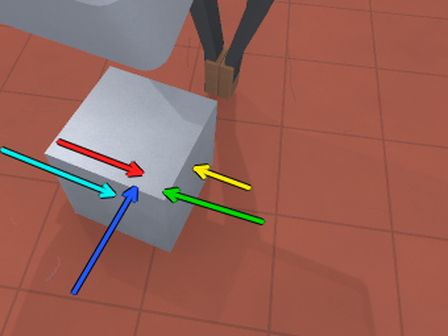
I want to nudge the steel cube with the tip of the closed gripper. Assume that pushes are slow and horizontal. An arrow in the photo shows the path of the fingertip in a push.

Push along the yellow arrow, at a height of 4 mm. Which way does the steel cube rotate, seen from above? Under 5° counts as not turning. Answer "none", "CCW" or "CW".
CCW
